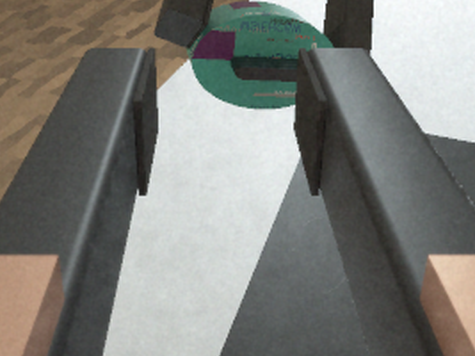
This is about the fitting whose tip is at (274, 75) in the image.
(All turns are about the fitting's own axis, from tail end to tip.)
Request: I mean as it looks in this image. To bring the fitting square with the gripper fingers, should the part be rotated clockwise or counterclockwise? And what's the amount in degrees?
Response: clockwise, 19°
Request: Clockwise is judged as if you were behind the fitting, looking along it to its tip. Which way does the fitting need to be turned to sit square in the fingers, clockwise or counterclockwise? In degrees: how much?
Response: counterclockwise, 19°
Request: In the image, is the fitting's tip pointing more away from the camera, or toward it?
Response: toward
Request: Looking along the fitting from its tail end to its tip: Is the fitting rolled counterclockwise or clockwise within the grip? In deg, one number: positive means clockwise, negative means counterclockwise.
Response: 19
